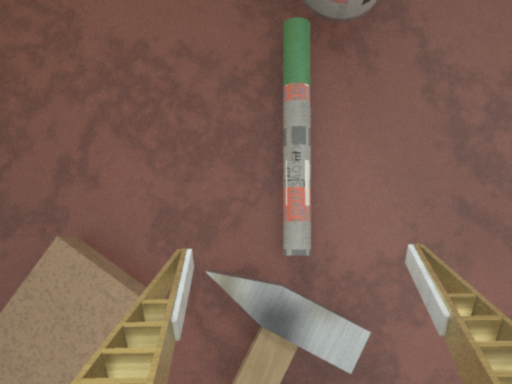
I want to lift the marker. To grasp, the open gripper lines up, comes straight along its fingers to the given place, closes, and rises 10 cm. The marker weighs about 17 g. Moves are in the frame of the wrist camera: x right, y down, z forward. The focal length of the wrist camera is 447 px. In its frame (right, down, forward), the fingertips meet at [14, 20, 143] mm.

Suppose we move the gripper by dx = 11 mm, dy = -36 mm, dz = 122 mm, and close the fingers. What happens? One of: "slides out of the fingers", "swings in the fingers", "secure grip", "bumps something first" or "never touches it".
secure grip
